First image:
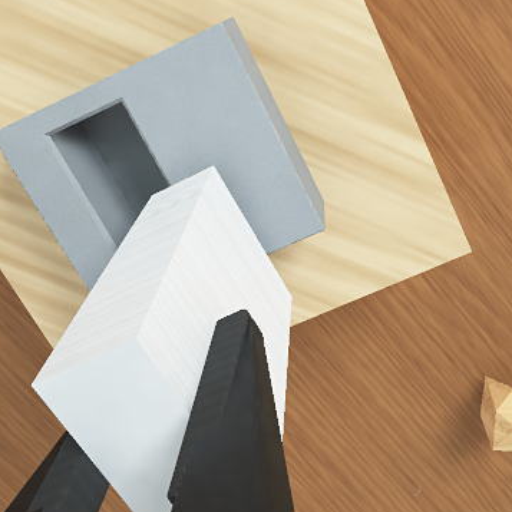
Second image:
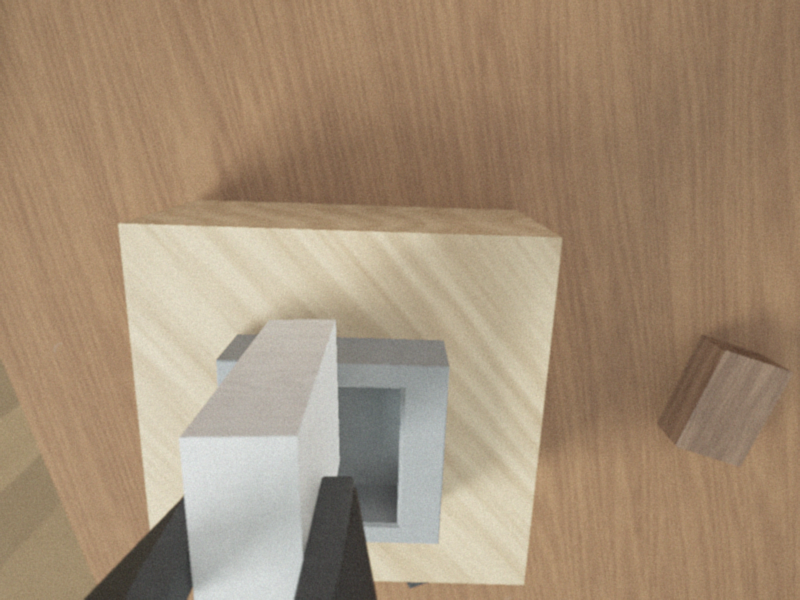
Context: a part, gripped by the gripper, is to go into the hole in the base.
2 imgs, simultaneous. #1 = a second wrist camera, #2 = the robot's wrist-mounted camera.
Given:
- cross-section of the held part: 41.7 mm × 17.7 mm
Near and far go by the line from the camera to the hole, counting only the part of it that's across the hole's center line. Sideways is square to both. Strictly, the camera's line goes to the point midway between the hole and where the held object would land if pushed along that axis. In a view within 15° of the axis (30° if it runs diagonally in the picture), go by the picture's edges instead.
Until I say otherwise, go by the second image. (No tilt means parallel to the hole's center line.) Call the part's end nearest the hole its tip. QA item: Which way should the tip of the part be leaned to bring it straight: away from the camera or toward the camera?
The tip should be leaned 3° toward the camera.
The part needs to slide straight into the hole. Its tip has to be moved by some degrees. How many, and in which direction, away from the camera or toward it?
3 degrees, toward the camera.
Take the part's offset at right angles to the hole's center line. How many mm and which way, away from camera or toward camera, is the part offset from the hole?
18.4 mm toward the camera.
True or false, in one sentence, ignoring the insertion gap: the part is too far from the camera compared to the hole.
False, it is not too far from the camera.
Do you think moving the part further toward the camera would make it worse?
Yes
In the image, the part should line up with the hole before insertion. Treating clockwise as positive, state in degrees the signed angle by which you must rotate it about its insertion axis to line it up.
+2°
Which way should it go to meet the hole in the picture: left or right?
Right
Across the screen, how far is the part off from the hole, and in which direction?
20.5 mm to the left
